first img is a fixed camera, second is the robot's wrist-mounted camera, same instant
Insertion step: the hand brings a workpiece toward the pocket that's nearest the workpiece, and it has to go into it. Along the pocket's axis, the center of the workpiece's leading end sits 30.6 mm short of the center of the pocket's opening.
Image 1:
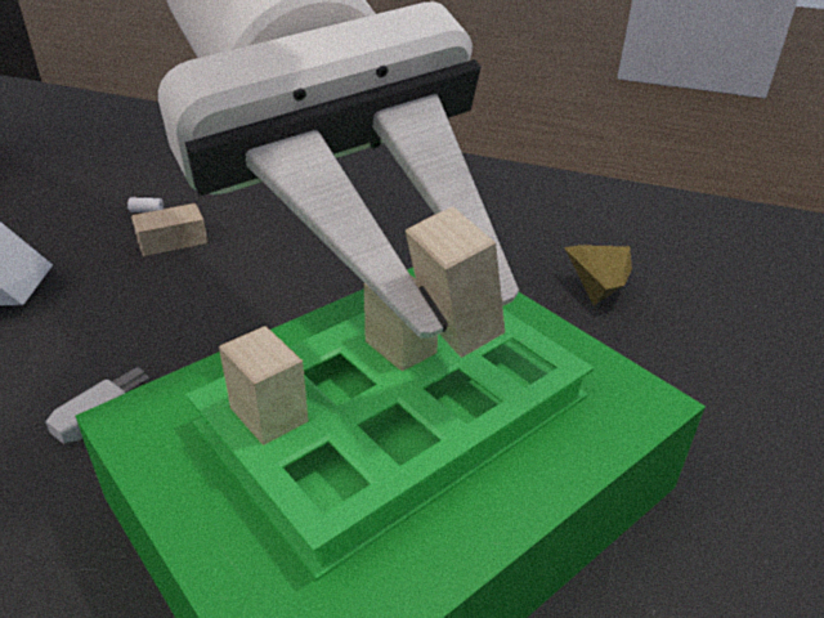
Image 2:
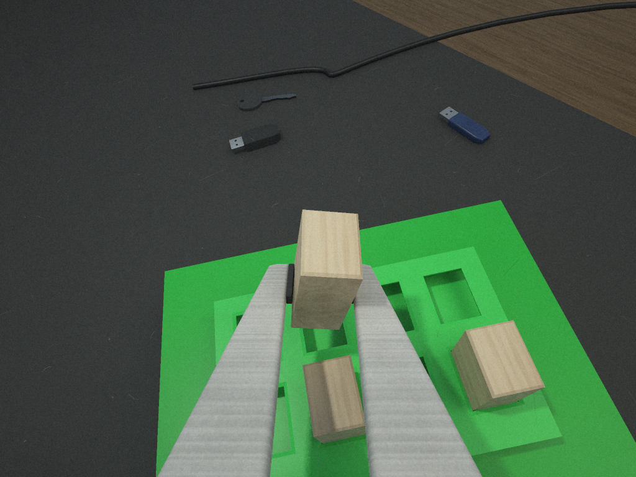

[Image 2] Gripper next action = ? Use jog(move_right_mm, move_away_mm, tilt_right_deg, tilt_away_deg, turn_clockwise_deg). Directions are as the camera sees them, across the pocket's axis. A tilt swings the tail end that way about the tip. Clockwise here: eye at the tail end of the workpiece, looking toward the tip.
jog(0.2, 1.8, -14, 1, -10)
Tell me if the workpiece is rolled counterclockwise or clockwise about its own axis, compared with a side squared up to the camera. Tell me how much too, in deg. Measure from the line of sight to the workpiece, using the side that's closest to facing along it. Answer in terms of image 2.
14° counterclockwise
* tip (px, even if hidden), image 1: x=464, y=326
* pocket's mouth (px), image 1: x=462, y=392
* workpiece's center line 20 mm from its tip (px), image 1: x=457, y=286
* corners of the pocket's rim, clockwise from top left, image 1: x=422, y=386, x=458, y=365, x=503, y=399, x=466, y=422
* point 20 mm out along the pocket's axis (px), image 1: x=466, y=352
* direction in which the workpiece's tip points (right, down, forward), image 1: [0.16, 0.69, 0.70]
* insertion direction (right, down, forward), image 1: [-0.02, 0.81, 0.59]
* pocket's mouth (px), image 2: x=321, y=322
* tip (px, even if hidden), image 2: x=315, y=300
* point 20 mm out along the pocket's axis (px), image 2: x=317, y=306
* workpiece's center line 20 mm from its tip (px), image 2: x=321, y=276
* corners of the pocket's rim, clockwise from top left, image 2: x=298, y=301, x=336, y=293, x=347, y=343, x=306, y=352
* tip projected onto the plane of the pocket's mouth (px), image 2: x=322, y=325
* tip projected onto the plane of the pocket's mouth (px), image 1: x=459, y=390
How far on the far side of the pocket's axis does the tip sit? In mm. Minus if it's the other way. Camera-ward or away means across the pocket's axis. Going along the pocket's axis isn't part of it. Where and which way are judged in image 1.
1
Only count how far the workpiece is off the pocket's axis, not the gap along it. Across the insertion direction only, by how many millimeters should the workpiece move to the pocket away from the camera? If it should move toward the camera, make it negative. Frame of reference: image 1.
-1 mm
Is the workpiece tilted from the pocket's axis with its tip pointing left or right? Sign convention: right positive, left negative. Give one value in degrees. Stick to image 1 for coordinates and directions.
9
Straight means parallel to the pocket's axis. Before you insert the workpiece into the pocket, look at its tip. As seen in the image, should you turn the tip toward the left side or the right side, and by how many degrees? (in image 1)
The left side, 9 degrees
